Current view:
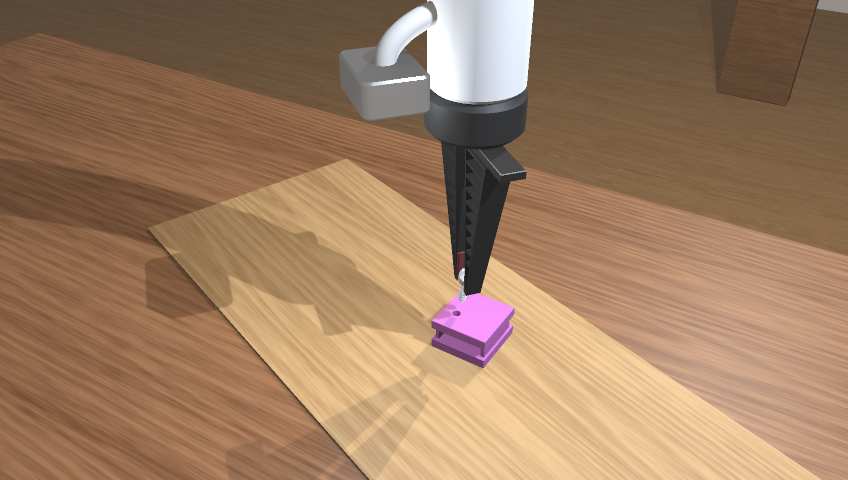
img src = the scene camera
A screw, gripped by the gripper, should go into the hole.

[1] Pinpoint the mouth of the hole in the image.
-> (456, 313)
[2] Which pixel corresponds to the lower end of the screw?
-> (461, 299)
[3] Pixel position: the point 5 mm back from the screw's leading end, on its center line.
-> (462, 295)
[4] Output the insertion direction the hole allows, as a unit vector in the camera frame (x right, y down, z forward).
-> [0.00, 0.83, 0.56]
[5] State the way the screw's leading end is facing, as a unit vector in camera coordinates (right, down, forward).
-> [-0.11, 0.60, 0.79]
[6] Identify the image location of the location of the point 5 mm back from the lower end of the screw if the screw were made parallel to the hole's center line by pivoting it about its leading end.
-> (461, 294)
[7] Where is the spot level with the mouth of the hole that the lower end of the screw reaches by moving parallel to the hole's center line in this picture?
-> (461, 311)
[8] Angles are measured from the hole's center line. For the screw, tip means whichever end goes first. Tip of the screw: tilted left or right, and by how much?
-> Left by 7°
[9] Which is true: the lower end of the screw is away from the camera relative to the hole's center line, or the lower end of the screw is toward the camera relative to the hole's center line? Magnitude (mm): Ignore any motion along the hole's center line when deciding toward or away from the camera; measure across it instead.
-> away, 3 mm
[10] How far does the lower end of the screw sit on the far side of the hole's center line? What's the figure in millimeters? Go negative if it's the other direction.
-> 3
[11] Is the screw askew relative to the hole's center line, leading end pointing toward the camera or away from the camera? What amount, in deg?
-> Unclear from this view: somewhere between 13° away and 43° away. I'd look again from closer, or from another side.
